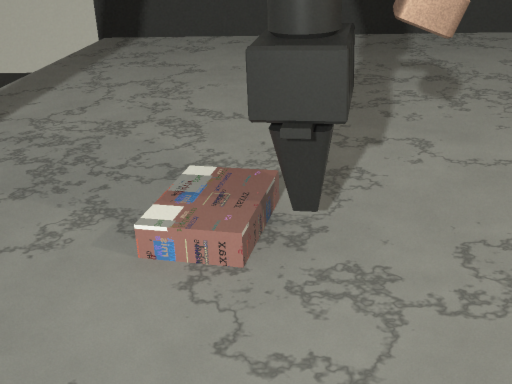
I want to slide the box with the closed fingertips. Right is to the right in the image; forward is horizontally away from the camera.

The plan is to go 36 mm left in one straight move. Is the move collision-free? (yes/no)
no
